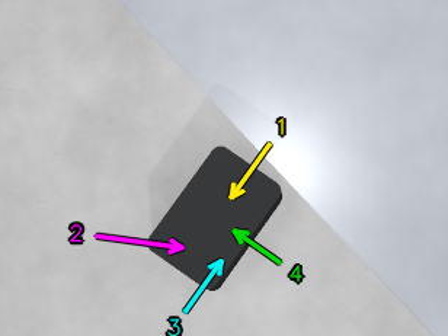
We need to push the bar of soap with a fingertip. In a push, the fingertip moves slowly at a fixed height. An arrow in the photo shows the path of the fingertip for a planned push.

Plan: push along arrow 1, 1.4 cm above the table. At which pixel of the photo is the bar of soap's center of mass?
[216, 219]

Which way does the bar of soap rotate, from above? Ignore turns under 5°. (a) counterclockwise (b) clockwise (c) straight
c
